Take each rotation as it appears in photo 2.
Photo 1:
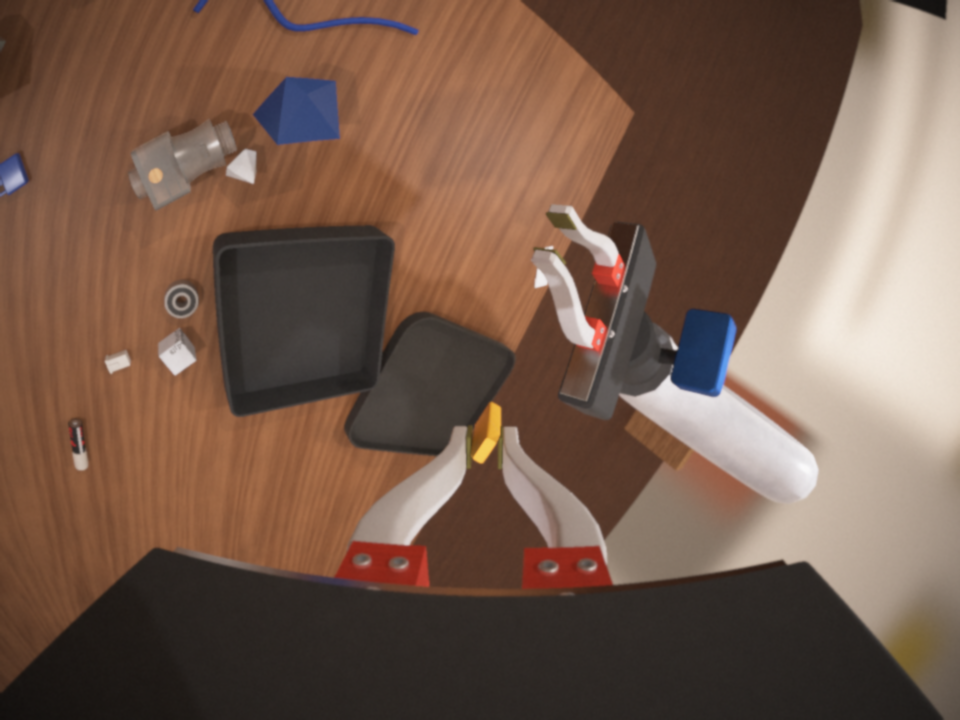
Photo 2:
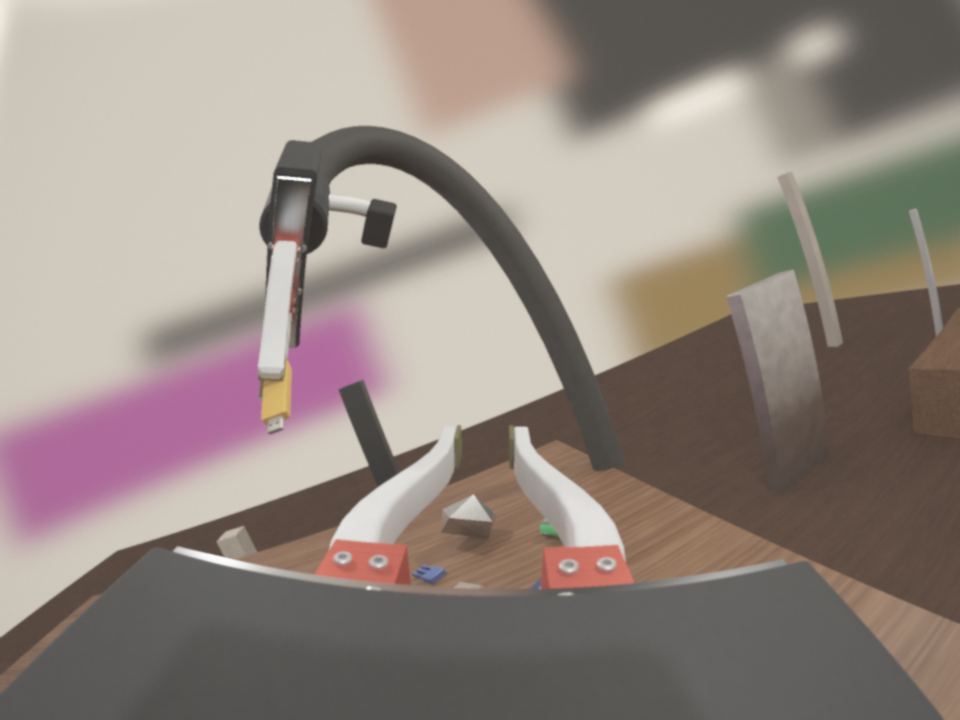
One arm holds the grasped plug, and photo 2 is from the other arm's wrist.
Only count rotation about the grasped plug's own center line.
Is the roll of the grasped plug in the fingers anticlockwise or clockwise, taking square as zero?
anticlockwise

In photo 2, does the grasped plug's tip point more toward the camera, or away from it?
toward
